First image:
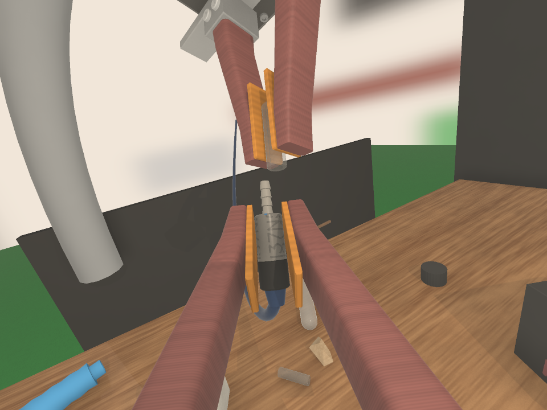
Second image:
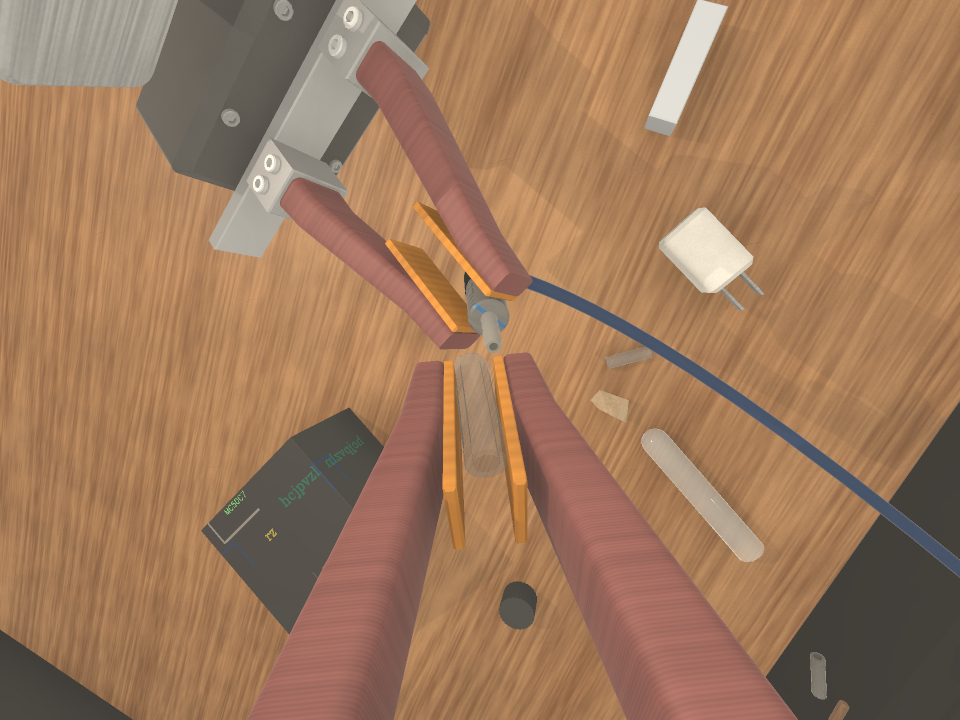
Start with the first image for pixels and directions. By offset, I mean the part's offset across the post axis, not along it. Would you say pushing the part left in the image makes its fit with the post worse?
No
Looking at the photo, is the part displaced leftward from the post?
No
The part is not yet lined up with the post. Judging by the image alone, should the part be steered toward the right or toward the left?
Toward the left
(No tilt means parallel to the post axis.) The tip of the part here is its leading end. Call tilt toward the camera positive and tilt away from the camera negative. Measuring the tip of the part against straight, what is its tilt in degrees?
+5°
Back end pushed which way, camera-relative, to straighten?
Toward the camera.
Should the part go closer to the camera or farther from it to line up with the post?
Farther
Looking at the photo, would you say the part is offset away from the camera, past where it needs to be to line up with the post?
No
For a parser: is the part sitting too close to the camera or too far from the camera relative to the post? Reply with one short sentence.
It is too close to the camera.
